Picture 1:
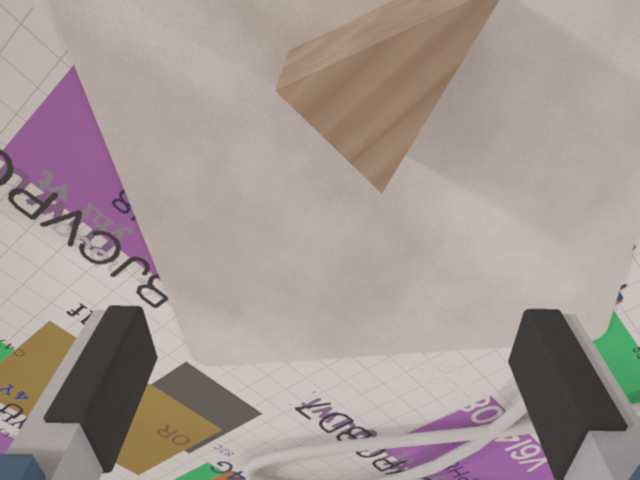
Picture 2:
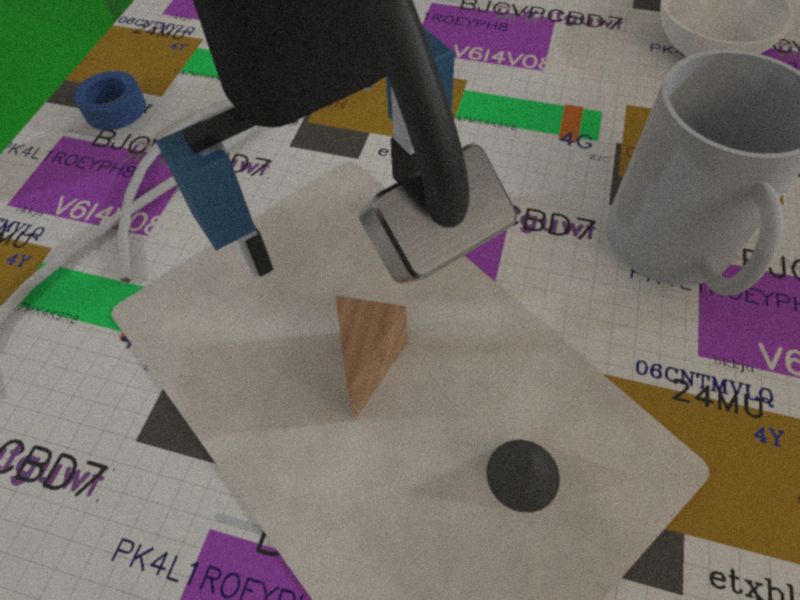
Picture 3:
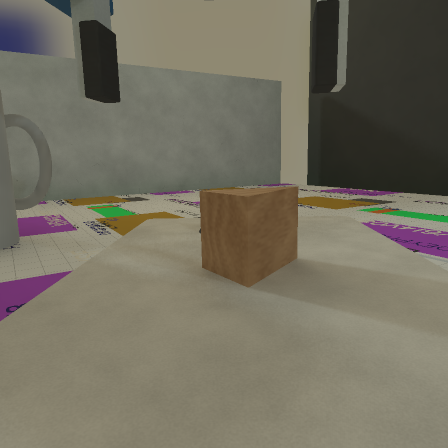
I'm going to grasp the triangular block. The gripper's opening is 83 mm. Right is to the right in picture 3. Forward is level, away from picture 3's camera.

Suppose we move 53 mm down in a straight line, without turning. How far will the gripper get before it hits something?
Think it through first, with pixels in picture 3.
Path of the gripper's tip: (208, 95) to (211, 222)
Height above the table: 87 mm to 34 mm
Nothing is in the way.
Answer: All the way
